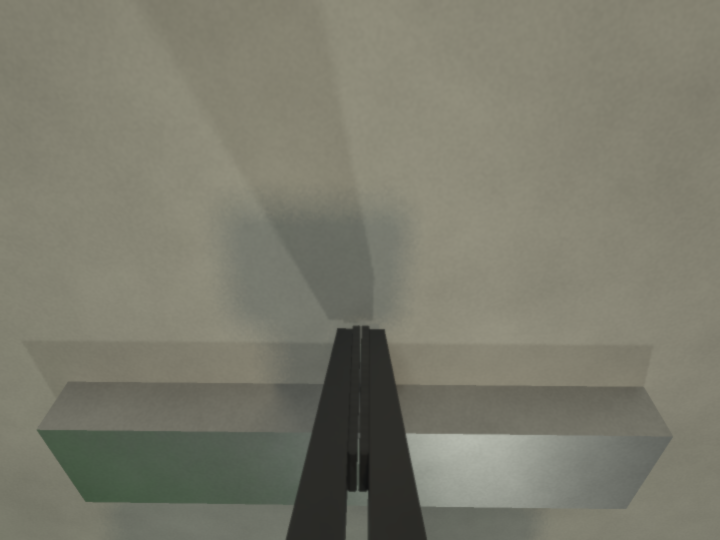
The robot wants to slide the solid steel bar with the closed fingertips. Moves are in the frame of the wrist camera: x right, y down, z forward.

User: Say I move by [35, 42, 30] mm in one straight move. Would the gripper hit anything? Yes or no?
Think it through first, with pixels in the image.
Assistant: Path of the gripper's tip: [360, 345] to [478, 472]
Height above the table: 7 mm to 7 mm
After 18 mm, a finger hits the solid steel bar at [425, 434].
Answer: Yes
